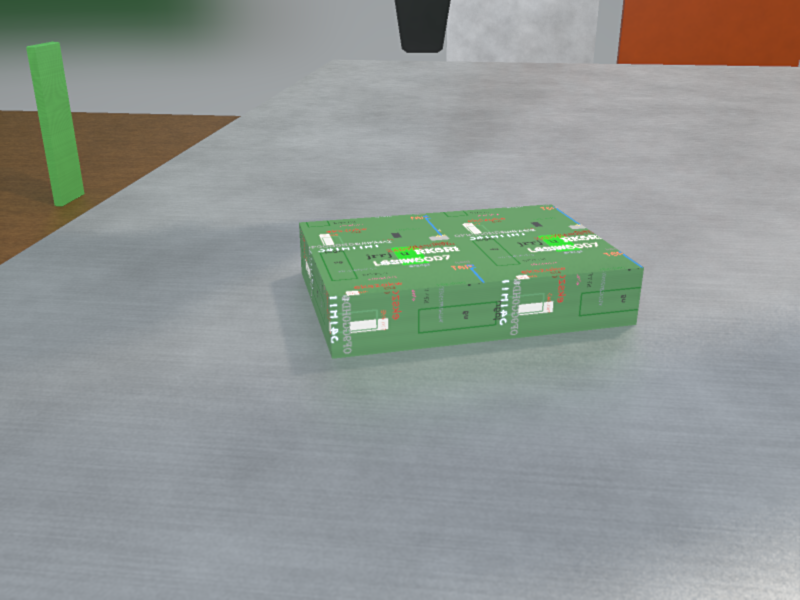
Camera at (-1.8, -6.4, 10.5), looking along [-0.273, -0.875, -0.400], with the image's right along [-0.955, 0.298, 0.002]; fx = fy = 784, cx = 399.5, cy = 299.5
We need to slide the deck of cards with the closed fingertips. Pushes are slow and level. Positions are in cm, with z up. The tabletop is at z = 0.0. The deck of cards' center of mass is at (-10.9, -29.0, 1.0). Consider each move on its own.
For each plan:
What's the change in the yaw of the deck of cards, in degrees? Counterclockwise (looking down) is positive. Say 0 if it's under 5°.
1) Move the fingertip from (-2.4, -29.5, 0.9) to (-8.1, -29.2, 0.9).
0
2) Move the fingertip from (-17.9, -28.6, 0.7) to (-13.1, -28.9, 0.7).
0
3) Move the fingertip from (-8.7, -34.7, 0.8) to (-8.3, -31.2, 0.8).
15
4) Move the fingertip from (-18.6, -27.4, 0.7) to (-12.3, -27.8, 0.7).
-17
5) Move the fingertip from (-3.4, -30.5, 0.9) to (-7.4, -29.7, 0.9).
0
